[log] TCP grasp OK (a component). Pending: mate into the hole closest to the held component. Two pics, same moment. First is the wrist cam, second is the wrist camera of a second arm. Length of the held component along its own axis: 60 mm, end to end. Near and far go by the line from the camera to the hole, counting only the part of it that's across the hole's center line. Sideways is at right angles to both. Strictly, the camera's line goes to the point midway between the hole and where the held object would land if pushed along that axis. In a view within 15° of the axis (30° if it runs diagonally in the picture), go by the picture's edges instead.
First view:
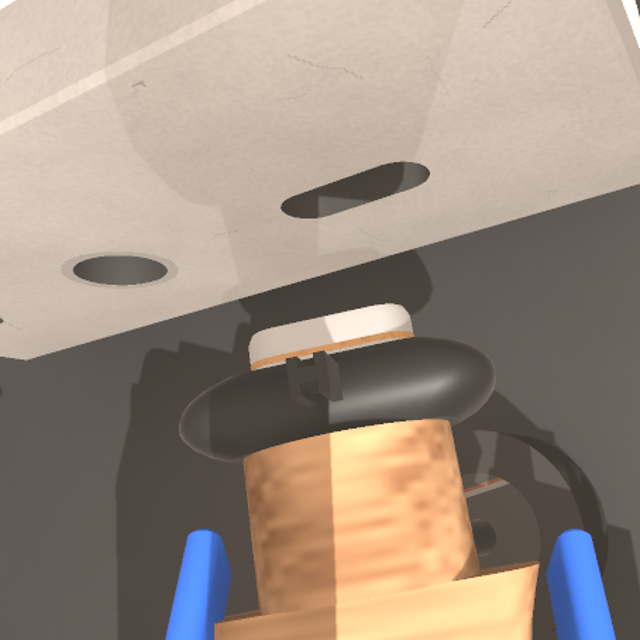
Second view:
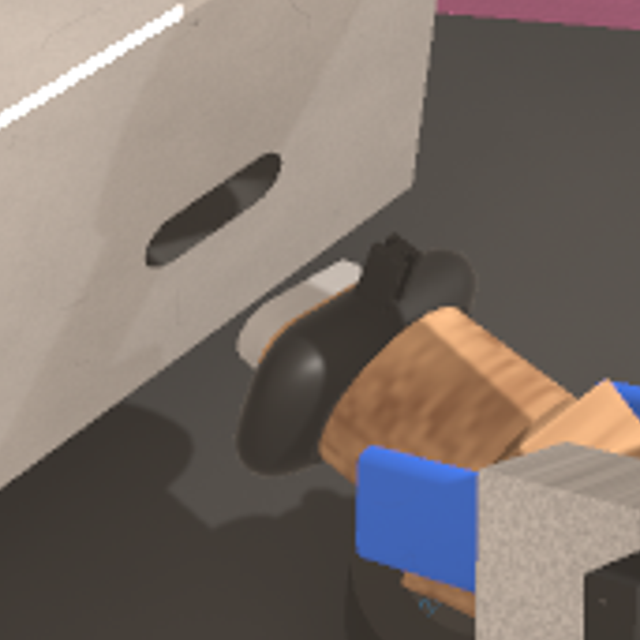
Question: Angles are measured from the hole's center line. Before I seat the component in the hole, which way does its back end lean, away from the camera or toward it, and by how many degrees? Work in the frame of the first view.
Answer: Toward the camera, by 2.0 degrees.
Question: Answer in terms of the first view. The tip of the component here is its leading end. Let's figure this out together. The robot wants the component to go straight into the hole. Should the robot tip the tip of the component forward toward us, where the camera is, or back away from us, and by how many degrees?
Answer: Forward toward us, 2.0 degrees.
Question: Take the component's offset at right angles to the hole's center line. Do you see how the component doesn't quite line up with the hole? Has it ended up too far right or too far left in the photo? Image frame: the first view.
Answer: It's ended up too far left.
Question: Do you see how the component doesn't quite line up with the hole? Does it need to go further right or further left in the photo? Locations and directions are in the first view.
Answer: It needs to go further right.
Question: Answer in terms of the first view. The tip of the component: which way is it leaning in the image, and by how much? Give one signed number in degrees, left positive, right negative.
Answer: 4.0°
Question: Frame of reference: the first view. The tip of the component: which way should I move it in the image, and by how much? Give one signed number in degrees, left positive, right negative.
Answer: -4.0°
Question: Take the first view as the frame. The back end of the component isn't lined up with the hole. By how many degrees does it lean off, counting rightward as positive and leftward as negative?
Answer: +4.0°
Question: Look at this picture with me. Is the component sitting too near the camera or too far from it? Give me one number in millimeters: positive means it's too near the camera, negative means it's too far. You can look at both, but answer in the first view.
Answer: +1 mm
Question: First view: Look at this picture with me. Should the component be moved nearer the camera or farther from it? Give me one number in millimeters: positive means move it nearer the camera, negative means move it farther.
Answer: -1 mm
